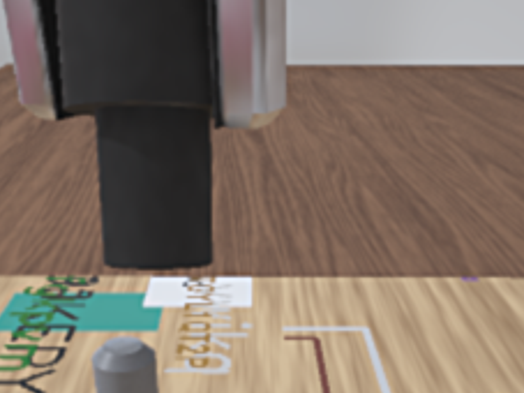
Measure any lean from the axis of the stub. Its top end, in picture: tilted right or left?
right
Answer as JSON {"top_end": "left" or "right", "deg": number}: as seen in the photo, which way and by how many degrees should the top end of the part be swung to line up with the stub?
{"top_end": "left", "deg": 3}
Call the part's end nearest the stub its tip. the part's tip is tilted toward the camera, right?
yes
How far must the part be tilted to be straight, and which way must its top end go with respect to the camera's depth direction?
15 degrees, top end toward the camera
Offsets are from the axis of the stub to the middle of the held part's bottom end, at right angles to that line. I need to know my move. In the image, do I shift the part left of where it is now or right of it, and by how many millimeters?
Left of it, 7 mm
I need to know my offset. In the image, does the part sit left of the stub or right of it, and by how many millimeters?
Right of it, 7 mm
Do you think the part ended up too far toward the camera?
Yes
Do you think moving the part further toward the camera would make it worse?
Yes
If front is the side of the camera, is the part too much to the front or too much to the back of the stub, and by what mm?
Too much to the front, 2 mm.
